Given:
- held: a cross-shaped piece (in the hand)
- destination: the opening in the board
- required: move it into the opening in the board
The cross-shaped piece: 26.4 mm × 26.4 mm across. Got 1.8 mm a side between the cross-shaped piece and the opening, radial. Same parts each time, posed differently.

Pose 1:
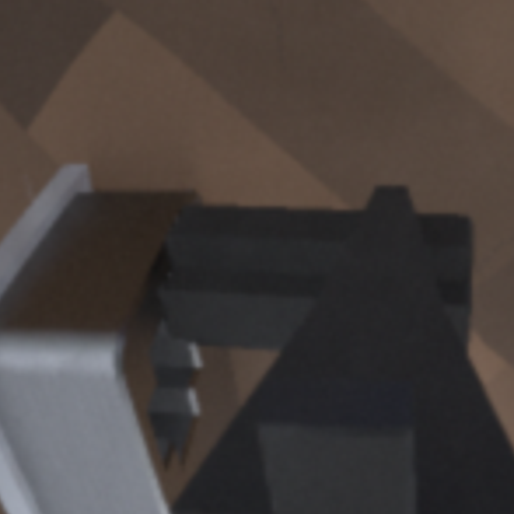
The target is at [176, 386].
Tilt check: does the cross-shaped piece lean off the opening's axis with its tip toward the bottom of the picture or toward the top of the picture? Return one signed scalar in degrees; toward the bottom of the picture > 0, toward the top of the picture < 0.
-3

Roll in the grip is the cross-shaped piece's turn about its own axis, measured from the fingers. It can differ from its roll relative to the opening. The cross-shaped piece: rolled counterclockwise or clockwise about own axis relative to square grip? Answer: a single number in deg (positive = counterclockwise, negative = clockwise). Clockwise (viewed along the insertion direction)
0

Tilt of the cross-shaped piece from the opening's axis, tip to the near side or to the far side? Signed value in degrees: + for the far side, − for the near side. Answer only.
2

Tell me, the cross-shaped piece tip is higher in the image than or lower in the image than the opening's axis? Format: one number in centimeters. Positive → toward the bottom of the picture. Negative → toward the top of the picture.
-2.25
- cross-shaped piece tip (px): [181, 275]
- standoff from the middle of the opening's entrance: 0.12 cm

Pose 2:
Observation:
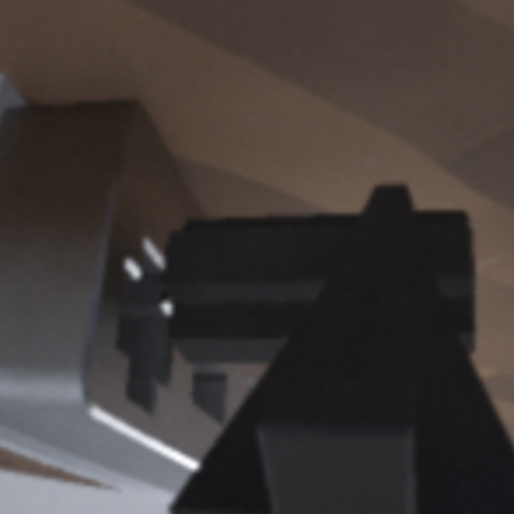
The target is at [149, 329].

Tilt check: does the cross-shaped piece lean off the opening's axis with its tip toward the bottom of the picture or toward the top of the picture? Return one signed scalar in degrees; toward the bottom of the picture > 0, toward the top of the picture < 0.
2

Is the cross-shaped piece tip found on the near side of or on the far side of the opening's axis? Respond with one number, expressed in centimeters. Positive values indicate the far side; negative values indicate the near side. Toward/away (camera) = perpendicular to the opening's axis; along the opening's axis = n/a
0.28

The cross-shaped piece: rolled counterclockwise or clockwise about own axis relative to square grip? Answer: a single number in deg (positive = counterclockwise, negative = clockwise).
27

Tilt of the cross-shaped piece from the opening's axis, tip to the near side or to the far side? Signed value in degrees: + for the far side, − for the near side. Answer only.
1

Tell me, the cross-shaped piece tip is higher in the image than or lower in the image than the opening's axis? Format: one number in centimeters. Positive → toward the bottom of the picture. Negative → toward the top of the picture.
-0.77
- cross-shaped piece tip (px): [181, 290]
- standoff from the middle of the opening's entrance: 0.57 cm

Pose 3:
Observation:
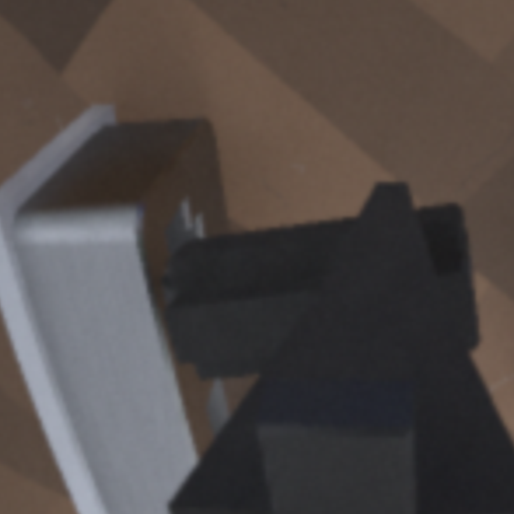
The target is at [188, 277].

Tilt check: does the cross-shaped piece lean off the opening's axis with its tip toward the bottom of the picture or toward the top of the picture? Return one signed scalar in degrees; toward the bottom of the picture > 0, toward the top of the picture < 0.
6

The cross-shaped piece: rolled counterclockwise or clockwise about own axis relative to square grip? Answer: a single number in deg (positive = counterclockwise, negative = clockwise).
-14

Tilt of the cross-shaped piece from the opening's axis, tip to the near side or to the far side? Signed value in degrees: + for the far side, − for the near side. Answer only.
4

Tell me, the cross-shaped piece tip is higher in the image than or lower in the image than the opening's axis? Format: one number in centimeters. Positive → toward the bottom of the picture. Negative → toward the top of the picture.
0.72
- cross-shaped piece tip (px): [188, 310]
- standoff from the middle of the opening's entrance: 0.59 cm

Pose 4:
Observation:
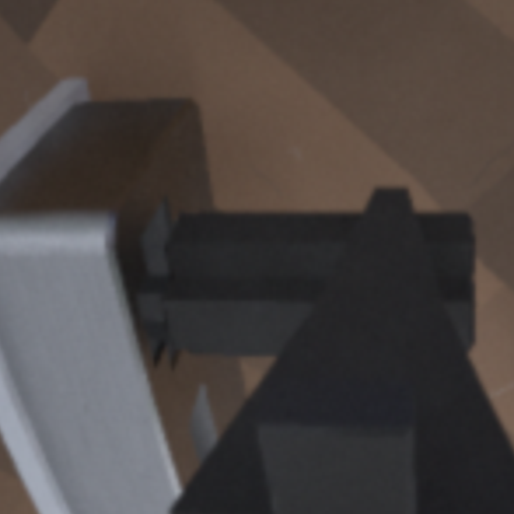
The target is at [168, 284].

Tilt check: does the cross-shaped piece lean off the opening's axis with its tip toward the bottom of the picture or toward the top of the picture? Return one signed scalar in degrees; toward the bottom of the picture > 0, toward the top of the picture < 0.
0

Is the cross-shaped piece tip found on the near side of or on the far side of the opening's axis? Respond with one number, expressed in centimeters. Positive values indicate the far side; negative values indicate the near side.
0.00

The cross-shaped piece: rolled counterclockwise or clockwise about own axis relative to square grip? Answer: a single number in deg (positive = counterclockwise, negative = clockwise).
0

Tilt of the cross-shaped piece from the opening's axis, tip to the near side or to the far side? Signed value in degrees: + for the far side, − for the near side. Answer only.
0

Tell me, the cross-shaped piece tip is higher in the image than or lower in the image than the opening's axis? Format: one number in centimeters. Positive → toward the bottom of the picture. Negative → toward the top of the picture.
0.00
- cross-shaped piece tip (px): [180, 284]
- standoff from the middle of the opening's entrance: 0.25 cm

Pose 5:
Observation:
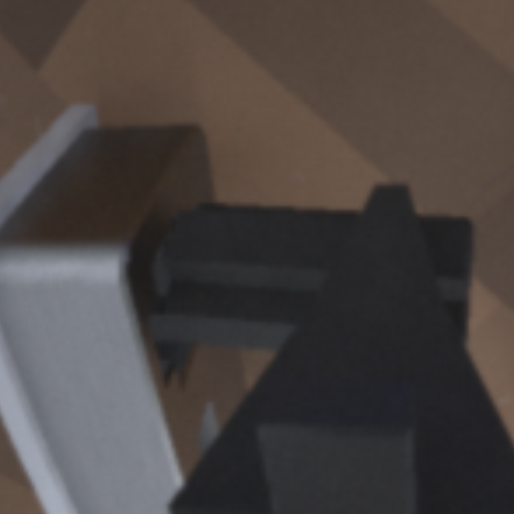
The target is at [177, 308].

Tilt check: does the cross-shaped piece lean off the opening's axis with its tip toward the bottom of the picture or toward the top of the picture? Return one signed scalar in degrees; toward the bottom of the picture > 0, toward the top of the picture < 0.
-4

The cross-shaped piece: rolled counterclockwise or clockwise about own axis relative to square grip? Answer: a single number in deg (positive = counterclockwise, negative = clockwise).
24

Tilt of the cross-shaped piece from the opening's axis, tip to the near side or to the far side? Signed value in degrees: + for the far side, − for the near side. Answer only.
4

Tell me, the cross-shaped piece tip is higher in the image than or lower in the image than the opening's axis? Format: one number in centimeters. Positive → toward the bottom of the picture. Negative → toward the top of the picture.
-0.76
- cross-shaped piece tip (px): [184, 271]
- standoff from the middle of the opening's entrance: 0.24 cm
